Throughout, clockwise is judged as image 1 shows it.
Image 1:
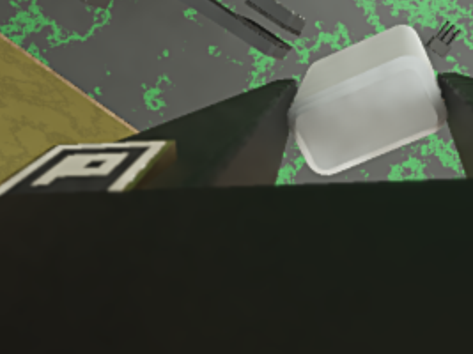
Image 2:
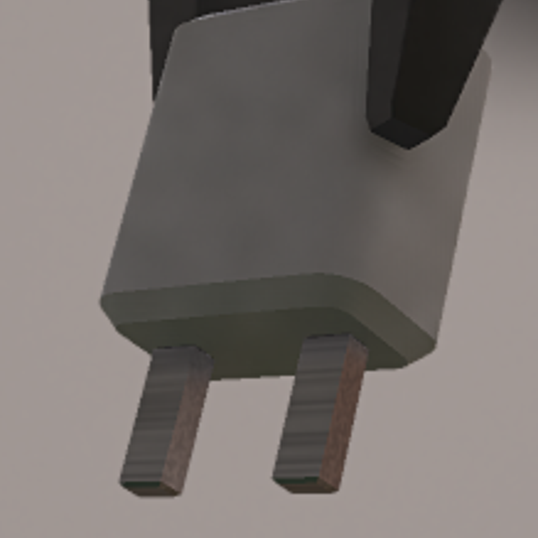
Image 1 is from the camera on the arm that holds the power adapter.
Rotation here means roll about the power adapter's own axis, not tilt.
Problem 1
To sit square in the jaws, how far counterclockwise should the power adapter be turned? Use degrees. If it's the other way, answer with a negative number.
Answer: -23
